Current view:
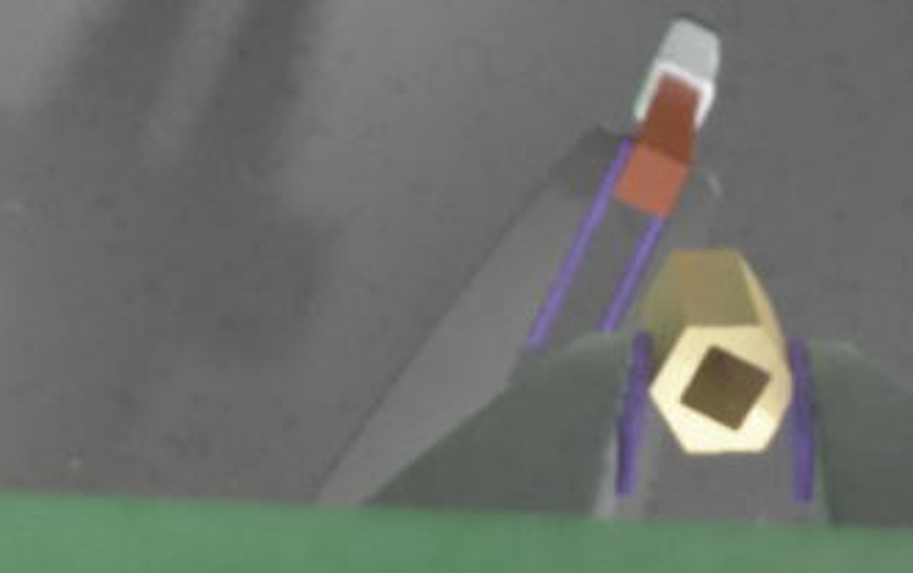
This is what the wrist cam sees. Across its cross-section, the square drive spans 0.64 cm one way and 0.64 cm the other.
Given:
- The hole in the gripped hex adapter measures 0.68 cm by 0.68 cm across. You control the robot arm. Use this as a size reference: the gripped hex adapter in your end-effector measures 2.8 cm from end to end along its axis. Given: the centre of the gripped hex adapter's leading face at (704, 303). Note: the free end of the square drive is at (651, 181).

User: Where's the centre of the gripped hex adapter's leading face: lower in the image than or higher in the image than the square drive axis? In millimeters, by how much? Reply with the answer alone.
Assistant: 11.9 mm lower
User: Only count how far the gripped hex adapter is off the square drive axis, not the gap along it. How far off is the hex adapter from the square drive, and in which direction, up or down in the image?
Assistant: 11.9 mm down
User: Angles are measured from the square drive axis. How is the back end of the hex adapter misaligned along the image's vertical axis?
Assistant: Tilted down
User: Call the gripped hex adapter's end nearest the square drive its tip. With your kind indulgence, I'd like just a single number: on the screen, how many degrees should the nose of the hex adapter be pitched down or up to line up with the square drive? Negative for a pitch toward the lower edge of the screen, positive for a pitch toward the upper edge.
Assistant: -2.5°
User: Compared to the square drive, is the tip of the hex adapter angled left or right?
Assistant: Left.
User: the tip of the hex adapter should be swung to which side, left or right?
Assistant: right
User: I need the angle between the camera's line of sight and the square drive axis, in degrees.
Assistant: 10.4
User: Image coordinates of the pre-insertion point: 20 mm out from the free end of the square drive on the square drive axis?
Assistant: (641, 217)
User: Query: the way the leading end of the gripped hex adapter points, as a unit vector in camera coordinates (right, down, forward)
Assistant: [-0.09, -0.31, 0.95]
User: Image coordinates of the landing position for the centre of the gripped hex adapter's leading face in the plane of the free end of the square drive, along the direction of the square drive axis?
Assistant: (706, 287)
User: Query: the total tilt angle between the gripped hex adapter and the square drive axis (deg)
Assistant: 5.5
